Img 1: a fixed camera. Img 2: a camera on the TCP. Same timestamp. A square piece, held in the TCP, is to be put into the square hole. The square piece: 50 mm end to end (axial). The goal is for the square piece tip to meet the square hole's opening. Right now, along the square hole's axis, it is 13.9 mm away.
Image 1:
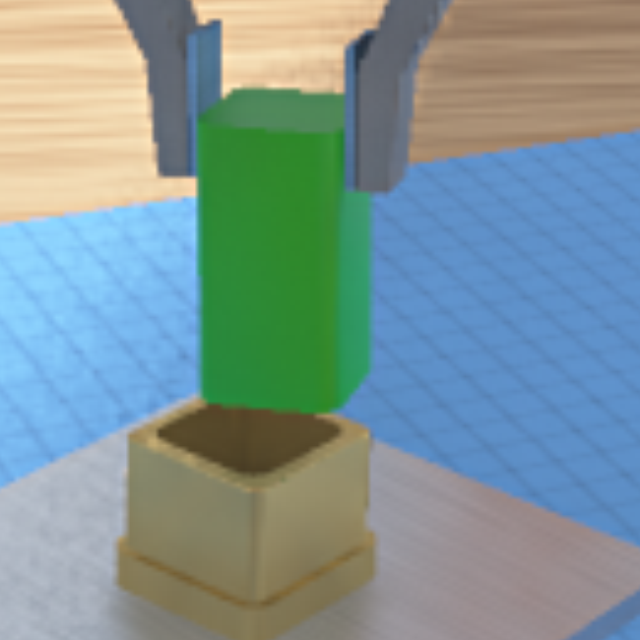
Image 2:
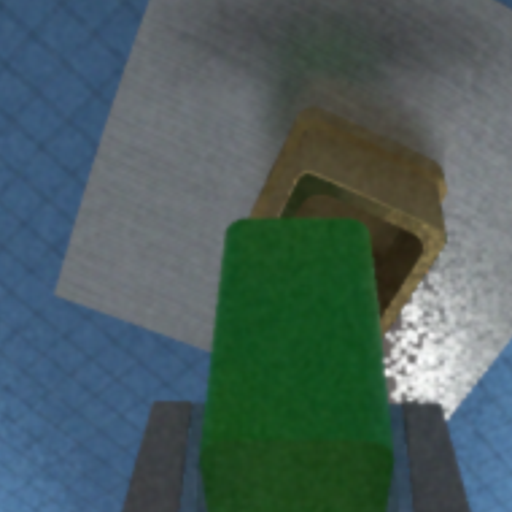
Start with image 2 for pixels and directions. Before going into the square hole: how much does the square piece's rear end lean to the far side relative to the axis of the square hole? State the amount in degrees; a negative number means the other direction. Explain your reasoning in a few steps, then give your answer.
Tip at x=297, y=276
50 mm back along its center line: x=296, y=498
If it were straight, that would be at x=275, y=478
The difference has a component of 20.2 px to the far side
At about 4.84 px/mm, that's 20.2 / 4.84 = 4.2 mm
Its rear end leans asin(4.2 / 50) = 5° that way, so its tip points to the near side
Answer: +5
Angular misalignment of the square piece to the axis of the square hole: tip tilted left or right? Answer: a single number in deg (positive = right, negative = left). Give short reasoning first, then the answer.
Tip at x=297, y=276
50 mm back along its center line: x=296, y=498
If it were straight, that would be at x=275, y=478
The difference has a component of 22.2 px right
At about 7.24 px/mm, that's 22.2 / 7.24 = 3.1 mm
Its rear end leans asin(3.1 / 50) = 4° that way, so its tip points left
Answer: -4
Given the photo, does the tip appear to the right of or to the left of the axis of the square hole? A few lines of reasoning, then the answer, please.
Tip at x=297, y=276, square hole at x=342, y=265
Gap along the axis ≈ 13.9 mm
Pushed straight in, it lands at x=301, y=238
Its miss has a component of 42.8 px left
Scale that way ≈ 5.02 px/mm
Offset = 42.8 / 5.02 = 8.5 mm
Answer: left
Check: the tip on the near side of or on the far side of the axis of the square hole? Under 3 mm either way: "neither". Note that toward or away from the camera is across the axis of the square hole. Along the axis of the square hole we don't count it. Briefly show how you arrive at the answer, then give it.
Image 2: tip at x=297, y=276, square hole at x=342, y=265
Image 1: tip at x=286, y=383, square hole at x=249, y=431
Let g be the gap along the axis, d the offset away from image 2's camera, and s the offset to the right in image 2
s ≈ -8.5 mm
In image 2 it looks 2.2 mm out along the axis: 0.53 g + 0.85 d + 0.04 s = 2.2
In image 1 it looks 8.6 mm out along the axis: 0.89 g + 0.44 d + 0.15 s = 8.6
Solving: g = 13.9 mm, d = -5.7 mm
Answer: near side
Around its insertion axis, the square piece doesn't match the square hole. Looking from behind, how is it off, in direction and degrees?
Counter-clockwise by 24°
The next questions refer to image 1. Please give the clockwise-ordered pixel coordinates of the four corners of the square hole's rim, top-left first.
x=146, y=434, x=244, y=385, x=352, y=429, x=255, y=481
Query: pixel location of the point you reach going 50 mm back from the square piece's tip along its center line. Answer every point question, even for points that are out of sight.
x=285, y=110
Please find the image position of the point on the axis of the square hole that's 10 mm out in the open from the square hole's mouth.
x=251, y=381
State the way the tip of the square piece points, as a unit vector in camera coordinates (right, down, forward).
[-0.02, 0.97, 0.23]
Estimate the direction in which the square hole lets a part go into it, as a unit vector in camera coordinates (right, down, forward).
[-0.06, 0.94, 0.33]
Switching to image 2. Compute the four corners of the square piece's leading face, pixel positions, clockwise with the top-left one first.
x=222, y=218, x=371, y=218, x=363, y=329, x=231, y=328
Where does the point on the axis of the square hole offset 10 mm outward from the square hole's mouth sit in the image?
x=341, y=292
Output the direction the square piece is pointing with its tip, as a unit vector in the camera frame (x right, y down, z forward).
[0.02, -0.78, 0.63]
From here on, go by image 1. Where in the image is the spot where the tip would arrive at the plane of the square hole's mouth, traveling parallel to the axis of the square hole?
x=284, y=453
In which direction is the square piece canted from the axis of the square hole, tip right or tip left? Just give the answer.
right
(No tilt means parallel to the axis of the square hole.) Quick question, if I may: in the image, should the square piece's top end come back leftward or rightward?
It should come back 2° rightward.
